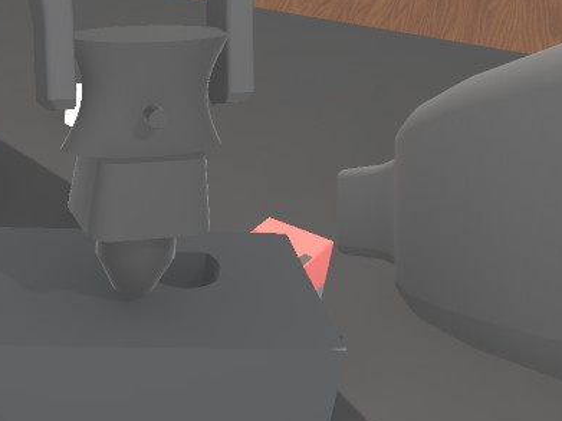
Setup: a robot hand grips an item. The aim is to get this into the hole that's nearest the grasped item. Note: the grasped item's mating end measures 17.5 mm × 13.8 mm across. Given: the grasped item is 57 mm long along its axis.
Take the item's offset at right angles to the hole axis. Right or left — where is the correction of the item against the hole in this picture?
Right
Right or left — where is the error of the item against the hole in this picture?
Left
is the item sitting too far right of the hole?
no
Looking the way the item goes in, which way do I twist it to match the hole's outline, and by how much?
Clockwise, 10°
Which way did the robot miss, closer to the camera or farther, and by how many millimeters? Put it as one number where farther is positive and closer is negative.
-15 mm
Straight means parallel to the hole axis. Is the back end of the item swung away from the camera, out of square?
Yes
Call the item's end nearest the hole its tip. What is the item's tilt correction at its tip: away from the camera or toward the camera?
The tip needs 6° away from the camera.
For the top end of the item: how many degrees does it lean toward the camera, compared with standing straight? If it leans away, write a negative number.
-6°
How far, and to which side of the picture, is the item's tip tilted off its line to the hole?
3° to the right
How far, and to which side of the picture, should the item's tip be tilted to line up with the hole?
3° to the left
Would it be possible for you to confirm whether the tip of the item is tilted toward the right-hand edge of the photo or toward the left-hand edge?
It is tilted toward the right-hand edge.
